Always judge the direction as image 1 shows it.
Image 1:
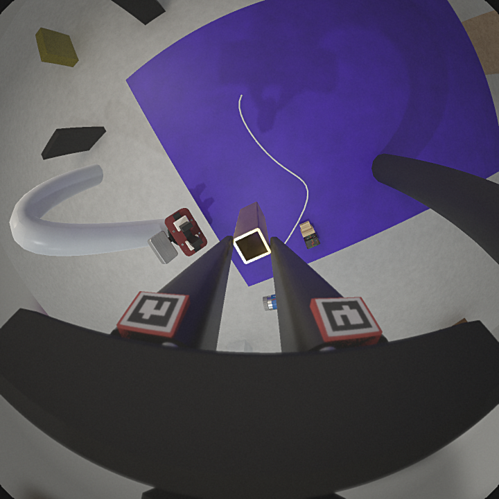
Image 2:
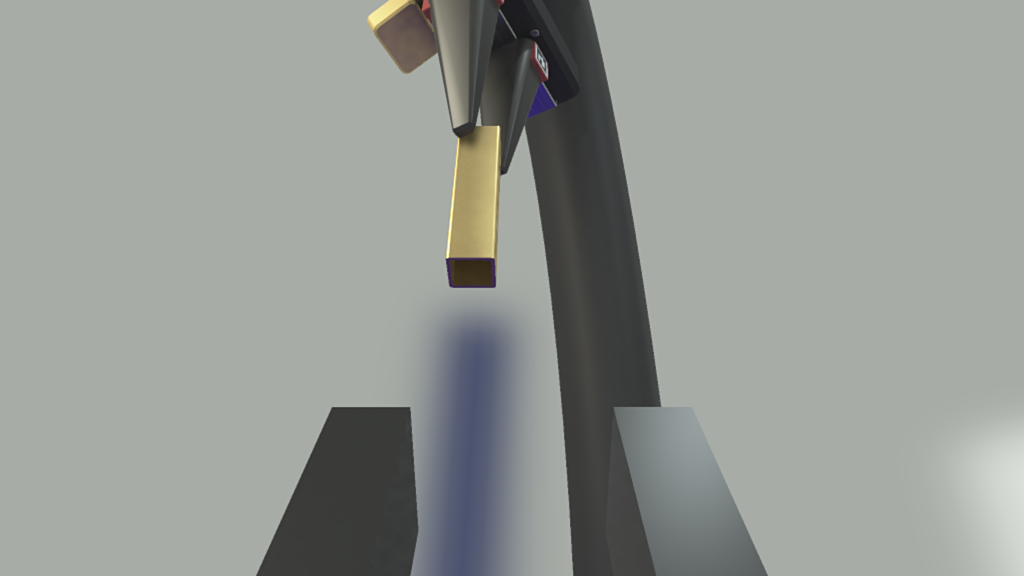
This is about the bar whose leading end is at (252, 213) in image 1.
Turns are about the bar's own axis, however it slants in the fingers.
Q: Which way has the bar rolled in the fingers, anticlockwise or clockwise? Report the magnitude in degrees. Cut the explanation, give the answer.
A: 28° anticlockwise

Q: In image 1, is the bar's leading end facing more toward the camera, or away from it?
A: Away

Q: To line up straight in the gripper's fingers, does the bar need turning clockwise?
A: Yes
